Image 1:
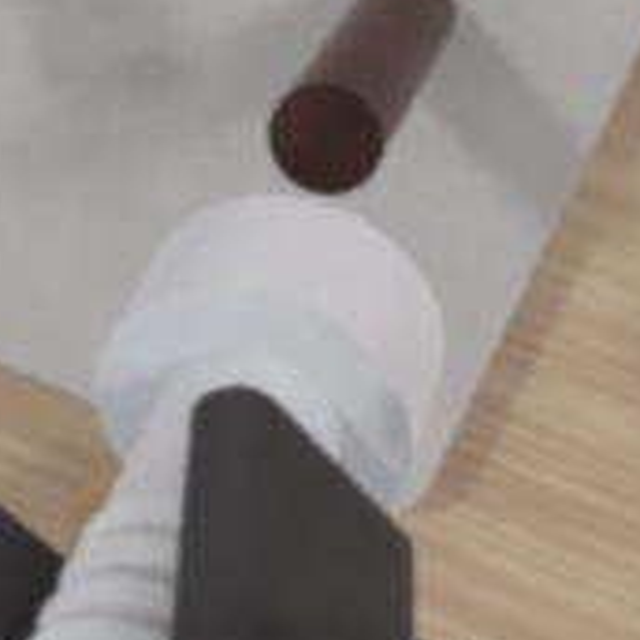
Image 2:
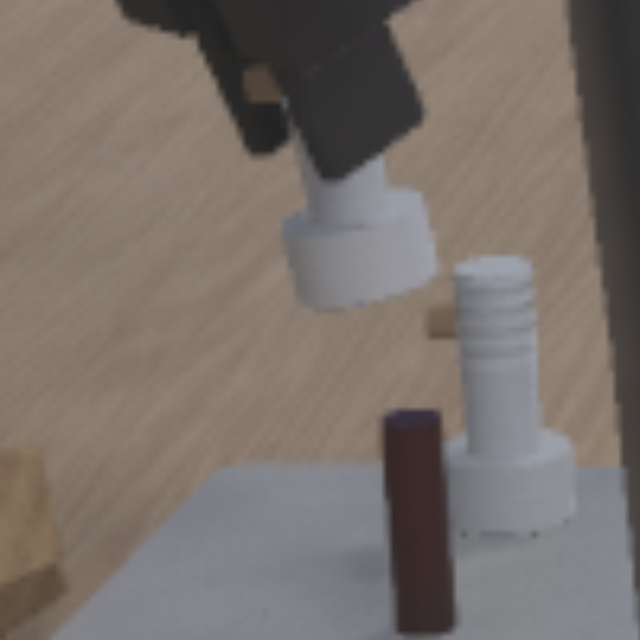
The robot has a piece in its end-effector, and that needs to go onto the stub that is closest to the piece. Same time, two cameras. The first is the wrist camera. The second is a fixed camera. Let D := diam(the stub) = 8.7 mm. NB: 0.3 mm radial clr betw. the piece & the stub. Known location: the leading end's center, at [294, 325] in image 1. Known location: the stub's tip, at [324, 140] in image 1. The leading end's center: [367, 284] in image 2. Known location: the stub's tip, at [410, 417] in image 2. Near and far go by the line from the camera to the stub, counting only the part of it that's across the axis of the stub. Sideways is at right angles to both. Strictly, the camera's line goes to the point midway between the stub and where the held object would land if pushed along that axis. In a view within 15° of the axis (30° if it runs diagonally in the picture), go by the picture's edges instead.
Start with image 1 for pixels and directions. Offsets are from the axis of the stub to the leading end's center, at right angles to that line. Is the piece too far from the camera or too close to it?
Too far from the camera, by 2.8 mm.
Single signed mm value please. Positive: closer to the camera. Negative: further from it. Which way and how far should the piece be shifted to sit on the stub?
2.8
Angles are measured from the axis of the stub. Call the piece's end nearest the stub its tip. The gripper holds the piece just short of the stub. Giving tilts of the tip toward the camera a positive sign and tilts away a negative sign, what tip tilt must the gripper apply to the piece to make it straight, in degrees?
-7°
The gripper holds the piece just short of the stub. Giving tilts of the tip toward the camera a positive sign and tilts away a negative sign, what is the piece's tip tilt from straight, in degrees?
+7°
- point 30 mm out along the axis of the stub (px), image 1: [205, 326]
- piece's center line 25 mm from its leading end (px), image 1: [178, 588]
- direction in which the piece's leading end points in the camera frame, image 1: [0.26, -0.64, 0.73]
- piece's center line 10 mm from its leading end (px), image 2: [352, 215]
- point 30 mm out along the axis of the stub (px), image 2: [395, 206]
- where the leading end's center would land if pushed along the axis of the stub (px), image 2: [378, 426]
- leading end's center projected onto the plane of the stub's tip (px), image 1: [361, 202]
